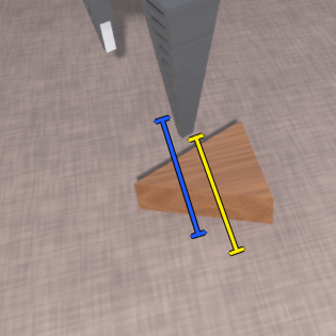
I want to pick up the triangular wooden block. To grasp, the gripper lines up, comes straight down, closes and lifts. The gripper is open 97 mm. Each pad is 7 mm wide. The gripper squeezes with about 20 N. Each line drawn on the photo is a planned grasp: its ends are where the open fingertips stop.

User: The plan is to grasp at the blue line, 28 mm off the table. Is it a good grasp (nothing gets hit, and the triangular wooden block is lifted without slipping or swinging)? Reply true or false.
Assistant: false
